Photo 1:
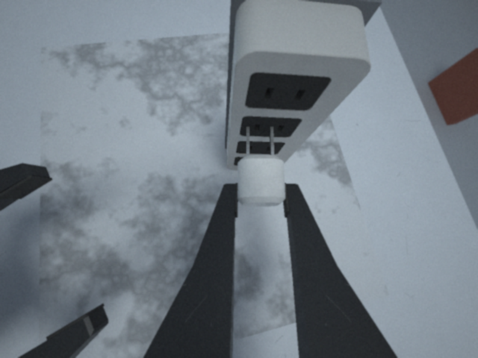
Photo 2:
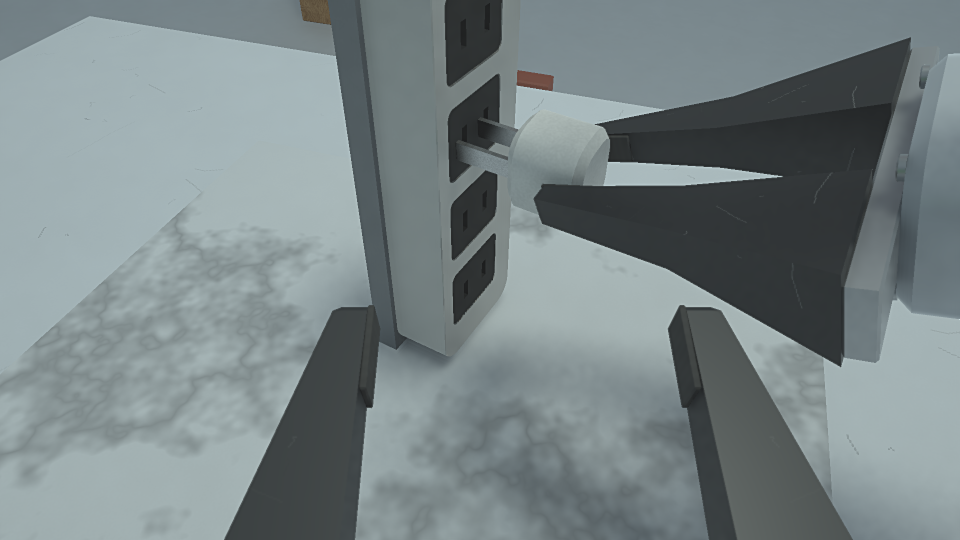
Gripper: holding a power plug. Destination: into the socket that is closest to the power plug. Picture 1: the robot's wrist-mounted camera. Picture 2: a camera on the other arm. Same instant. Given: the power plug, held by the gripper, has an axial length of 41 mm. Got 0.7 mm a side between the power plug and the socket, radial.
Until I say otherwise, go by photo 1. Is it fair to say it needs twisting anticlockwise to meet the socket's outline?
No
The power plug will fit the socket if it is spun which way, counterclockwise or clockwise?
clockwise
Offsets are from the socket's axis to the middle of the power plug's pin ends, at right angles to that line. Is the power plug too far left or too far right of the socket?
left
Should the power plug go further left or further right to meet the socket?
right
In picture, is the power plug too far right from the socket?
No
